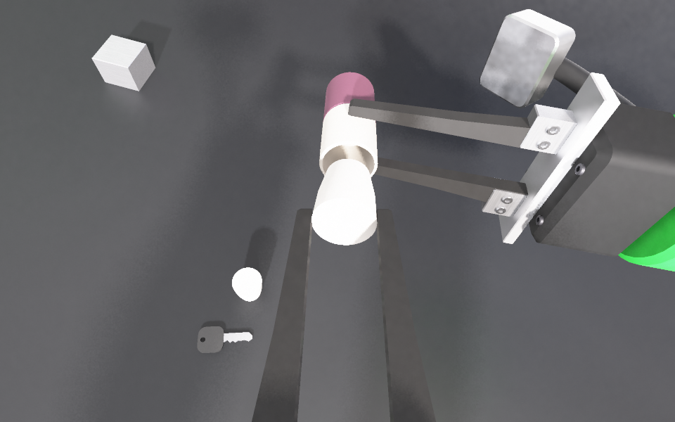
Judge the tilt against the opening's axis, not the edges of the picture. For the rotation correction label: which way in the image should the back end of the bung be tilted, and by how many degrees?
Right, 2.0°

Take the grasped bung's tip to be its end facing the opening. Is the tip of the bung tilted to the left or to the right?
The tip is tilted to the right.

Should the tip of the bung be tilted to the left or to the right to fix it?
The tip should be tilted to the left.

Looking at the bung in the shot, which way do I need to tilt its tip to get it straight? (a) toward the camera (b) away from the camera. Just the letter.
a

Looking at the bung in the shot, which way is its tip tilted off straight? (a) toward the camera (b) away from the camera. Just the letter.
b

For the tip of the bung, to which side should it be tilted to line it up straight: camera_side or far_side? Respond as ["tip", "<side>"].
["tip", "camera_side"]

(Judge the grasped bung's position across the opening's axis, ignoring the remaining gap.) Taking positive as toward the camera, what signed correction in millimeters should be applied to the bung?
-5 mm

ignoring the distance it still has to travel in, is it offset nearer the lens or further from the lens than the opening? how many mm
nearer the lens, 5 mm

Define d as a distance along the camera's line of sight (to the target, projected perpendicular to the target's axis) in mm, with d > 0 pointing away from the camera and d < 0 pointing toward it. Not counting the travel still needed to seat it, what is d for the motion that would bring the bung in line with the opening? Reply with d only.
5
